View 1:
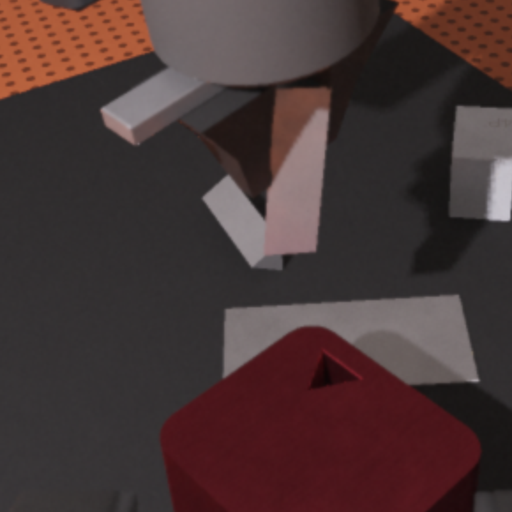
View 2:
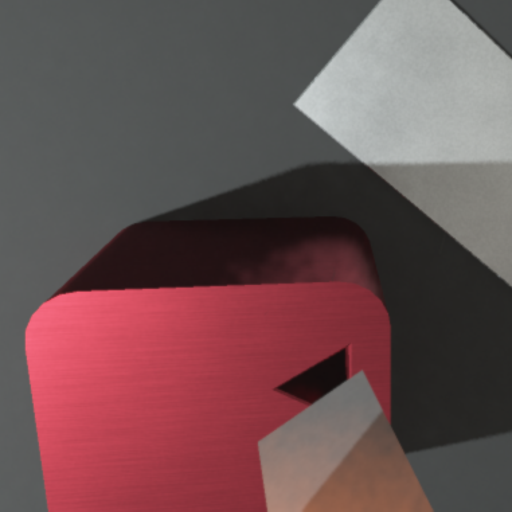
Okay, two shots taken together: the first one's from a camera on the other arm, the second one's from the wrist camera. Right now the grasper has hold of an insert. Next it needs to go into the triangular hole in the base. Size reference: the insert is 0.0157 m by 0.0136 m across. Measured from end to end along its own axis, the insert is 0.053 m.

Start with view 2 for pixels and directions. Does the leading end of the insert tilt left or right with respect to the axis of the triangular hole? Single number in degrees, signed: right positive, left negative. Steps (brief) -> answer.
Leading end at (328, 430)
10 mm back along its center line: (345, 478)
If it were straight, that would be at (330, 481)
The difference has a component of 15.1 px right
At about 8.73 px/mm, that's 15.1 / 8.73 = 1.7 mm
Its back end leans asin(1.7 / 10) = 10° that way, so its leading end points left
Answer: -10
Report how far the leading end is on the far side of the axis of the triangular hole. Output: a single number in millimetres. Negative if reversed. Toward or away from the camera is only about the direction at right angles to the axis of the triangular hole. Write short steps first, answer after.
View 2: leading end at (328, 430), triangular hole at (325, 386)
View 1: leading end at (286, 244), triangular hole at (330, 372)
Let g be the gap along the axis, d the offset away from view 2's camera, and s the offset to the right in view 2
s ≈ 0.4 mm
In view 2 it looks 5.5 mm out along the axis: 0.5 g + 0.87 d = 5.5
In view 1 it looks 37.6 mm out along the axis: 0.68 g - 0.54 d + 0.5 s = 37.6
Solving: g = 41.2 mm, d = -17.4 mm
Answer: -17.4
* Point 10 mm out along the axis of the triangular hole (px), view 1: (329, 349)
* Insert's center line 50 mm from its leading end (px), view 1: (298, 92)
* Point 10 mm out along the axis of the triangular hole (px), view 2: (325, 414)
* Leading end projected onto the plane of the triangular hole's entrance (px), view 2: (326, 304)
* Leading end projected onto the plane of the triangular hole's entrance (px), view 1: (293, 342)
